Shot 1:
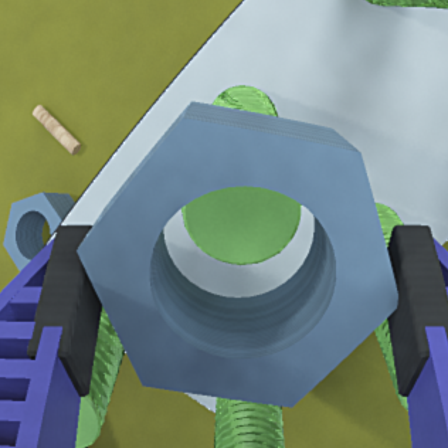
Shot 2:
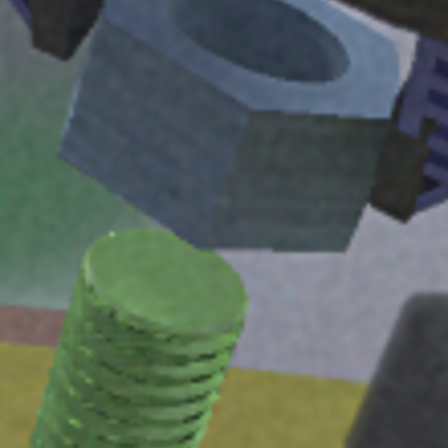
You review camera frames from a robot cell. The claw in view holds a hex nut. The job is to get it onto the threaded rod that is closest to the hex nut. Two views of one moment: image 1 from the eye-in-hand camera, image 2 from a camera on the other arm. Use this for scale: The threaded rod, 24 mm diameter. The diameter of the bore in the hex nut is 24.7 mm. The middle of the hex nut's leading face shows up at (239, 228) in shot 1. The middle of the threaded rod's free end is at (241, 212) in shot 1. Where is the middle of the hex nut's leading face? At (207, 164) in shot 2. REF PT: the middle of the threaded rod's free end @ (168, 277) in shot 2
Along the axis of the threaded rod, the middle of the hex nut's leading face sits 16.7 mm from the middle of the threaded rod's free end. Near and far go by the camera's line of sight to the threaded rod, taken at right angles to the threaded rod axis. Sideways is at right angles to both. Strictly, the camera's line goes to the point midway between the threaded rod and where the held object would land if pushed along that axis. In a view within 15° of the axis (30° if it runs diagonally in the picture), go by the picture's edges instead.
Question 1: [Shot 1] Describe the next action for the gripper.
Swing the hex nut's tail end 3.5° away from the camera, pivoting on its leading end. Move the hex nut 3.2 mm away from the camera. Then push it straight on.
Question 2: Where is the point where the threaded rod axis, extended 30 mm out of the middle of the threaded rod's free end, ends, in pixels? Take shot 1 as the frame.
(241, 283)
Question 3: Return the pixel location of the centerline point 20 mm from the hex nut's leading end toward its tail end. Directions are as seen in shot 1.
(243, 276)
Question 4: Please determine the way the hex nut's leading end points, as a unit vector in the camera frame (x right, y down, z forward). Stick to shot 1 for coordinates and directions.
[-0.04, -0.43, 0.90]
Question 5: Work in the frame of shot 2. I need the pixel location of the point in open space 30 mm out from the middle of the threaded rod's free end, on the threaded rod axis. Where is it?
(227, 89)
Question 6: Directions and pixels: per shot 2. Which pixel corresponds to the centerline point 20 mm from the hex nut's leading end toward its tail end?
(256, 32)
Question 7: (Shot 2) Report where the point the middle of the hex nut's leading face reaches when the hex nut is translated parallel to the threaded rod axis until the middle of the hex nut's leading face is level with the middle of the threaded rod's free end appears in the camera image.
(175, 265)
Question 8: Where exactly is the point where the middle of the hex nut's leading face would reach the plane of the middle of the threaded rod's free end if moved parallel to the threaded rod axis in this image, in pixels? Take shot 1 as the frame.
(239, 196)
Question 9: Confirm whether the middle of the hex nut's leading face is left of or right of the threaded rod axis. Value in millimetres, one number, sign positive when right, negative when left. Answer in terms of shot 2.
0.4
